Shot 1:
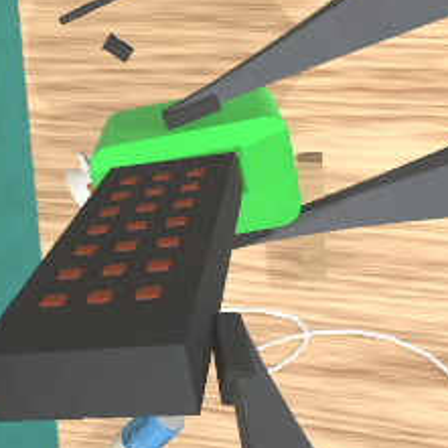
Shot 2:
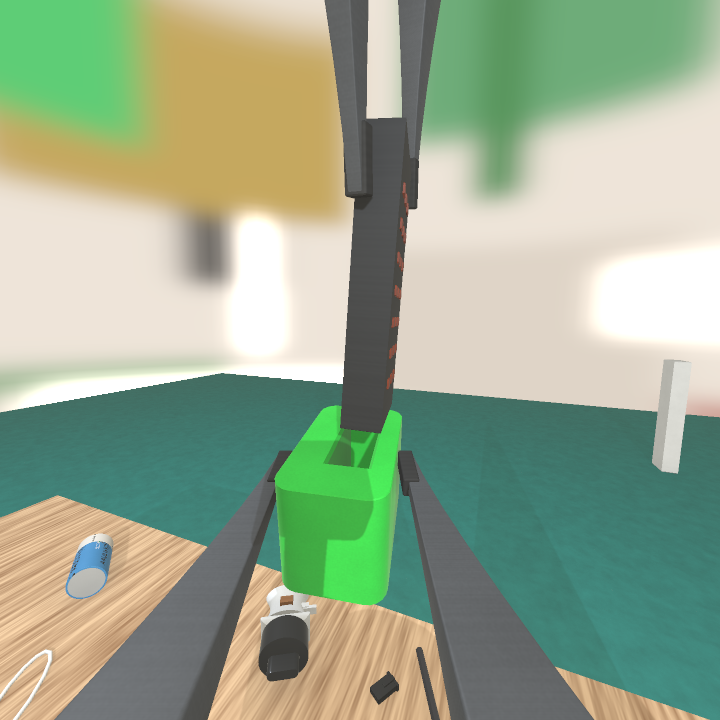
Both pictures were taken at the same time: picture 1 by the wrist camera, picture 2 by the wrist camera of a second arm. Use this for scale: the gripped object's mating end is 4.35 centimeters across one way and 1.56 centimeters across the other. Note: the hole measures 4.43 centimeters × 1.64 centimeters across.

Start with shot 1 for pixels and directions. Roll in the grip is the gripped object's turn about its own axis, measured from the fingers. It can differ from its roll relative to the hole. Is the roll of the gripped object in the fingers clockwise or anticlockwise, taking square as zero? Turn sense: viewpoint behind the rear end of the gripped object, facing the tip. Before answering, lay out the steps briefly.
Across its tip, its midline runs from [115, 188] to [238, 173]
Square in the fingers, that would run from [114, 174] to [239, 187]
So it's rolled about 14° anticlockwise
So: Anticlockwise
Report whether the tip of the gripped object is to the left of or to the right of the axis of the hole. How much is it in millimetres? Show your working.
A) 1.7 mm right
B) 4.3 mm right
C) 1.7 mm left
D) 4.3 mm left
Tip at [175, 180], hole at [180, 181]
Gap along the axis ≈ 10.9 mm
Pushed straight in, it lands at [176, 169]
Its miss has a component of 4.7 px to the left
Scale that way ≈ 2.79 px/mm
Offset = 4.7 / 2.79 = 1.7 mm
So: C
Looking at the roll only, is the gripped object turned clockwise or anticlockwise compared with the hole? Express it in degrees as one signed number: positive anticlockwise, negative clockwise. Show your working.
Across its tip, its midline runs from [115, 188] to [238, 173]
Matched to the hole, that would run from [115, 188] to [238, 172]
So it's rolled about 1° clockwise
So: -1
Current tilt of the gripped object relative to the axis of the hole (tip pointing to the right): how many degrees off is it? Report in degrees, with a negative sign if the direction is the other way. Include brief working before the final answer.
Tip at [175, 180]
50 mm back along its center line: [145, 247]
If it were straight, that would be at [172, 250]
The difference has a component of 27.6 px to the left
At about 3.67 px/mm, that's 27.6 / 3.67 = 7.5 mm
Its rear end leans asin(7.5 / 50) = 9° that way, so its tip points to the right
So: 9
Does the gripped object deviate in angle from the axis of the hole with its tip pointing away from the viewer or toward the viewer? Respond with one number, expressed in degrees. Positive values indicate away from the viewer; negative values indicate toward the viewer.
0
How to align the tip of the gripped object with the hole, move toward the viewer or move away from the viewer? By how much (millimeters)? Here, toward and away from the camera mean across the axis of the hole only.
Away, 4.5 mm
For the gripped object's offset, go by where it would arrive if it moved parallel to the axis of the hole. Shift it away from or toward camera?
Away
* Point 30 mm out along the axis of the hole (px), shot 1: [179, 217]
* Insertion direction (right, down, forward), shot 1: [0.05, -0.29, 0.96]
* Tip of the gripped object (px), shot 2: [369, 414]
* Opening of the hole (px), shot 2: [358, 436]
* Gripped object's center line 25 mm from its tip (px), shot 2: [373, 358]
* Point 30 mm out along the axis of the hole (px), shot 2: [358, 372]
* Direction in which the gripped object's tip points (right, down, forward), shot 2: [-0.07, 0.99, 0.14]
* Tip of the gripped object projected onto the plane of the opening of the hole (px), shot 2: [369, 436]
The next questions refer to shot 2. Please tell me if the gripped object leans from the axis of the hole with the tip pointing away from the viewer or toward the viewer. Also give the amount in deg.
Toward, 8°
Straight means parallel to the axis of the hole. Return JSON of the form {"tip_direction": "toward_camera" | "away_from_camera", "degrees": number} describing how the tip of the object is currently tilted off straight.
{"tip_direction": "toward_camera", "degrees": 8}
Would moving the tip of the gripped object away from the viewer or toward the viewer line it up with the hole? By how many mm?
Away, 0.2 mm
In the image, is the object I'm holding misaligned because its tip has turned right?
No
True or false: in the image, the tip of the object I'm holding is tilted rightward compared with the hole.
False
